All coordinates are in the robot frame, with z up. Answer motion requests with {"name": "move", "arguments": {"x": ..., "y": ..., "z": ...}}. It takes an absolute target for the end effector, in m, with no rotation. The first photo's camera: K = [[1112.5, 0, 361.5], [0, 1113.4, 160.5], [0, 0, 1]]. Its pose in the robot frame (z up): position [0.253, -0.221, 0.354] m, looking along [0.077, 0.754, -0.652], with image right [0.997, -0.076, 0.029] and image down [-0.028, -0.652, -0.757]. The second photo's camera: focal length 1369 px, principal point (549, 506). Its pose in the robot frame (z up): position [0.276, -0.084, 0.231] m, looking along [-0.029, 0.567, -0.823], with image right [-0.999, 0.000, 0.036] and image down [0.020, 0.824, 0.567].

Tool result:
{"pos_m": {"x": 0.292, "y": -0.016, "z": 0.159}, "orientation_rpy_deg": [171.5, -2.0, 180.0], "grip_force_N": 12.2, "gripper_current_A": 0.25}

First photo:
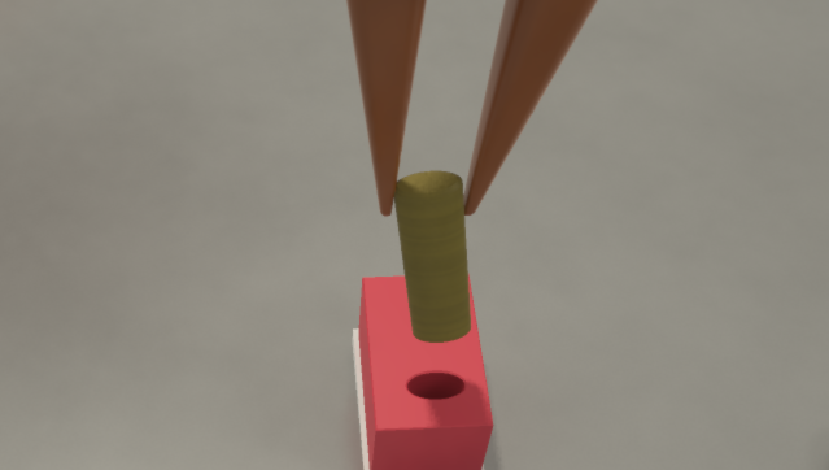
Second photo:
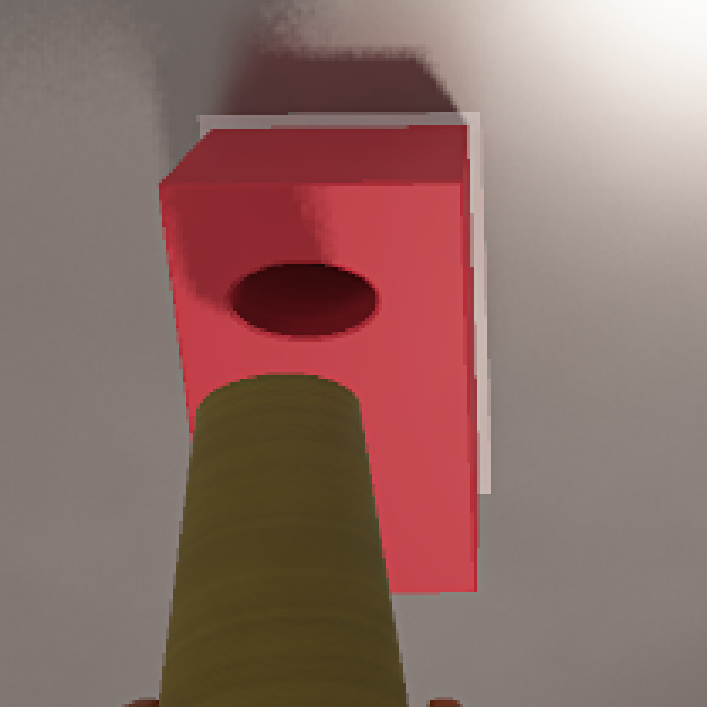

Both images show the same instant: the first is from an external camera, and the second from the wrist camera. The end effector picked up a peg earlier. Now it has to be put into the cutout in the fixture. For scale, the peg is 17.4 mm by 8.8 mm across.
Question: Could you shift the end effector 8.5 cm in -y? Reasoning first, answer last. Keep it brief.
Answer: Now at {"x": 0.292, "y": -0.016, "z": 0.159}
Move by {"x": 0.000, "y": -0.085, "z": 0.000}
x: 0.292 + 0.000 = 0.292
y: -0.016 - 0.085 = -0.101
z: 0.159 + 0.000 = 0.159
=> {"name": "move", "arguments": {"x": 0.292, "y": -0.101, "z": 0.159}}
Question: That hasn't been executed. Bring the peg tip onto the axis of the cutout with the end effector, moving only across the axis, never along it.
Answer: {"name": "move", "arguments": {"x": 0.292, "y": -0.021, "z": 0.158}}
